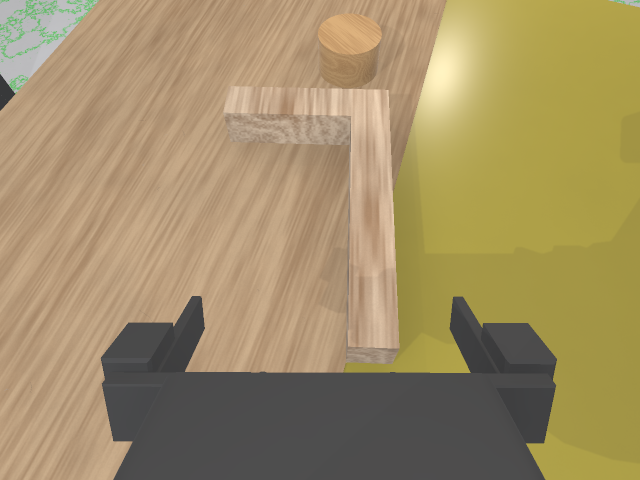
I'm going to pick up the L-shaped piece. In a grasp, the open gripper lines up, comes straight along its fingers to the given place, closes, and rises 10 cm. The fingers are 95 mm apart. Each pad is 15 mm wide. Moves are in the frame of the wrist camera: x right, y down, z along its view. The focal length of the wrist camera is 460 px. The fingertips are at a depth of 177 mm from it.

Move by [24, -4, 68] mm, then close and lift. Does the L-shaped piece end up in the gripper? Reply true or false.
true
